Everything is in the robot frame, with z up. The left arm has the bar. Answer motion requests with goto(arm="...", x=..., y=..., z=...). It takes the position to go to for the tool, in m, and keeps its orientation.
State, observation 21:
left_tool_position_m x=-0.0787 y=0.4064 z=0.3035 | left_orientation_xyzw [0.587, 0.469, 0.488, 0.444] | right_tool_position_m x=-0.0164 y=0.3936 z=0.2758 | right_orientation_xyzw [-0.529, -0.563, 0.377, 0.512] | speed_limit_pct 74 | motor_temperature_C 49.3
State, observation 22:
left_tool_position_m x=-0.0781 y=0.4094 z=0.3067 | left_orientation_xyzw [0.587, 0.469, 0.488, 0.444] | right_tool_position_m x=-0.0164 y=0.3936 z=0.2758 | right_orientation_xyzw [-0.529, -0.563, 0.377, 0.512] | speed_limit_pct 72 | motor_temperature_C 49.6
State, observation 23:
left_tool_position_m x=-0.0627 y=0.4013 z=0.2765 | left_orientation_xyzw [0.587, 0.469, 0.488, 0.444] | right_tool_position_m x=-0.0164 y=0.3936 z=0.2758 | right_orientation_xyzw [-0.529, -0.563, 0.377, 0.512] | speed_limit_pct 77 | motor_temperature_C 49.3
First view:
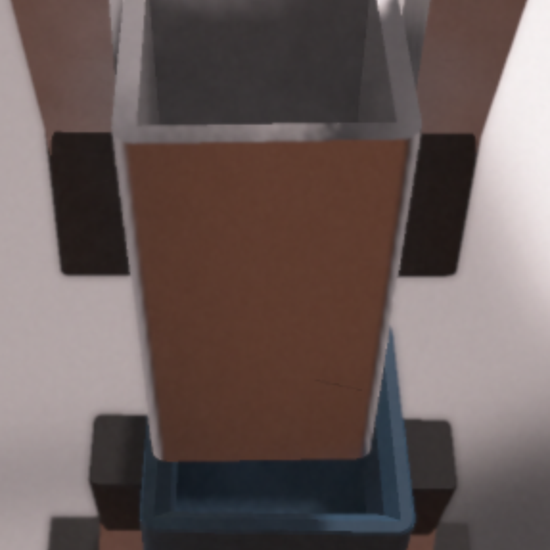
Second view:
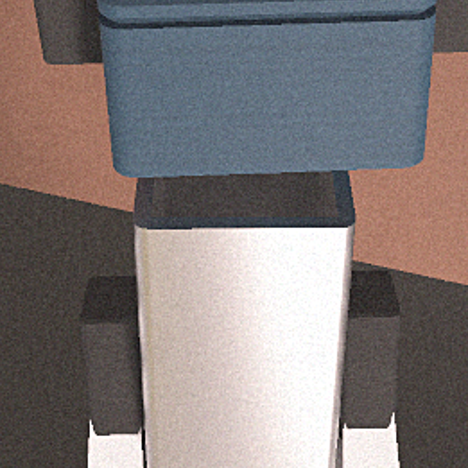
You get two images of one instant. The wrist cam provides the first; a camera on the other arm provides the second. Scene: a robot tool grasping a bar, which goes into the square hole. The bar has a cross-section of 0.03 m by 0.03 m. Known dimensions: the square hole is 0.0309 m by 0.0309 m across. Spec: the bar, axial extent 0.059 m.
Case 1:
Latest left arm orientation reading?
[0.587, 0.469, 0.488, 0.444]
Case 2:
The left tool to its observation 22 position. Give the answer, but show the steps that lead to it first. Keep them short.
Now at x=-0.0627 y=0.4013 z=0.2765
Move by x=-0.0154 y=0.0081 z=0.0302
x: -0.0627 - 0.0154 = -0.0781
y: 0.4013 + 0.0081 = 0.4094
z: 0.2765 + 0.0302 = 0.3067
Answer: goto(arm="left", x=-0.0781, y=0.4094, z=0.3067)
